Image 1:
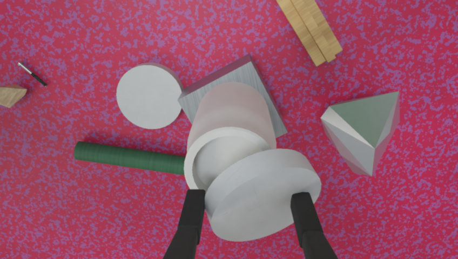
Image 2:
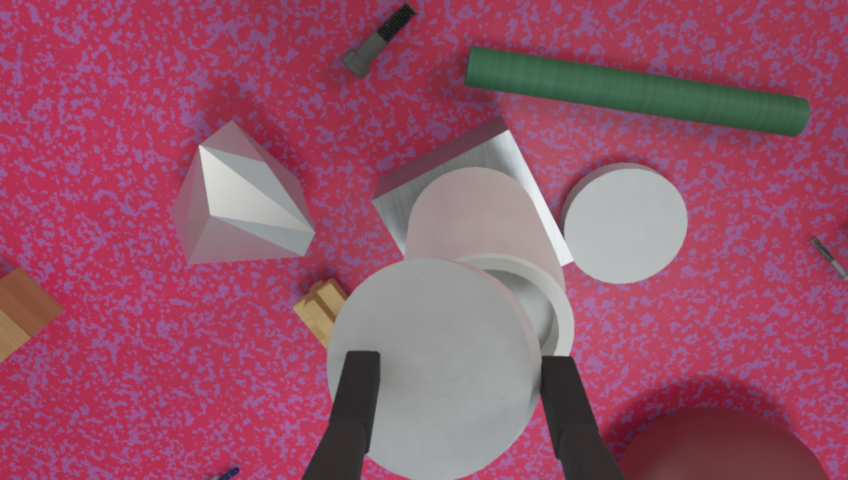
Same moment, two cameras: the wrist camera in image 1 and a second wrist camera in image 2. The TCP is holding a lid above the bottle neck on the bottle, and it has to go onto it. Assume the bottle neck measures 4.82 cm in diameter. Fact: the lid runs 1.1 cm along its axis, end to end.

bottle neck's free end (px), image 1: (230, 171)
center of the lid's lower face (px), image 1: (258, 188)
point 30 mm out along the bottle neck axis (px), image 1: (229, 203)
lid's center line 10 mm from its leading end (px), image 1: (266, 205)
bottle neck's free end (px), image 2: (487, 334)
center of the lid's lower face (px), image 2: (439, 363)
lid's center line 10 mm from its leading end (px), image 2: (425, 367)
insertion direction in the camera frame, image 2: [0.03, -0.34, 0.94]
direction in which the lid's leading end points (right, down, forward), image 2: [0.37, 0.07, 0.93]
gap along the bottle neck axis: 16.1 mm
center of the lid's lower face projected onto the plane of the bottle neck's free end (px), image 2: (439, 333)
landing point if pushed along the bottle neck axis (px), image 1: (256, 172)

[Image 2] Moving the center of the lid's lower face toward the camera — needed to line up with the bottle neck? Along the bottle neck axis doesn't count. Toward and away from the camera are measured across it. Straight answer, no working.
no

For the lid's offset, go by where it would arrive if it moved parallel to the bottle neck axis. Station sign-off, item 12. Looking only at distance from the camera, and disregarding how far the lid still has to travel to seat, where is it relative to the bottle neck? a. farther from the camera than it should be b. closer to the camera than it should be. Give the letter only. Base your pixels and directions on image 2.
b

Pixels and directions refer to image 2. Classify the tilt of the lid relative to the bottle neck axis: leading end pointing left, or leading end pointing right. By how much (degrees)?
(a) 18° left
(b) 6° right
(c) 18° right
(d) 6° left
c

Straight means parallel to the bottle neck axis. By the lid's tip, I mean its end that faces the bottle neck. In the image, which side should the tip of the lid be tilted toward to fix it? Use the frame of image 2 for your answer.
Left

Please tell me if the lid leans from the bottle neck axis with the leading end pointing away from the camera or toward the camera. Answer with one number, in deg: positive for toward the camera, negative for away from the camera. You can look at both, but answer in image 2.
-25

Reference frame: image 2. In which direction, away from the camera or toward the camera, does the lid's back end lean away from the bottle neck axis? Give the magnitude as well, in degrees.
toward, 25°

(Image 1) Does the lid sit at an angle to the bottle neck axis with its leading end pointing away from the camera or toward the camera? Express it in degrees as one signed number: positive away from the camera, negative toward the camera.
-25

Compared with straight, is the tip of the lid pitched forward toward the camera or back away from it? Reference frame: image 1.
The tip is pitched forward toward the camera.
